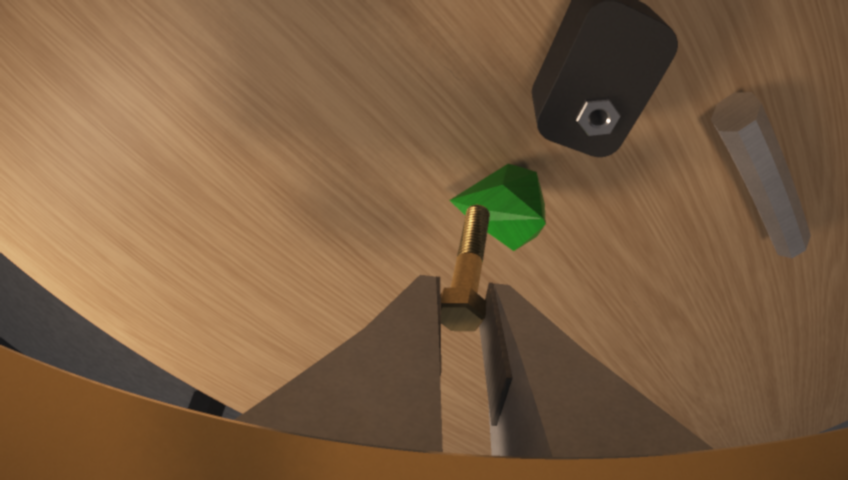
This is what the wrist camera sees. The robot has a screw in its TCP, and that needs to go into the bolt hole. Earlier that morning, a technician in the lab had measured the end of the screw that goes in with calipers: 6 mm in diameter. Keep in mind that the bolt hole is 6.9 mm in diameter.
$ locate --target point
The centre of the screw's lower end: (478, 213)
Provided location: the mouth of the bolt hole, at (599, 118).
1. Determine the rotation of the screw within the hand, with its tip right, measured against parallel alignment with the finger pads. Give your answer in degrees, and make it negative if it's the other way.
8
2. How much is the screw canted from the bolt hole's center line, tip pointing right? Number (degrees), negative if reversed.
5
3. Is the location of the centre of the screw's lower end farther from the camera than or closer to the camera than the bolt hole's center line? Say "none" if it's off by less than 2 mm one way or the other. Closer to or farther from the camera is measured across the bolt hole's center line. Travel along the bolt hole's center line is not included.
closer
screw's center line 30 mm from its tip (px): (459, 312)
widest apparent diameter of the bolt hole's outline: 19 px
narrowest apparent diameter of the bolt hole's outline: 16 px
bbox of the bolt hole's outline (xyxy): [589, 110, 608, 126]
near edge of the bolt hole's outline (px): (598, 110)
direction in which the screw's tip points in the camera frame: [0.20, -0.69, 0.69]
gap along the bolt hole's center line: 58.4 mm
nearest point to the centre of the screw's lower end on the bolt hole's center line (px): (637, 234)
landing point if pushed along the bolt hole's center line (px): (482, 100)
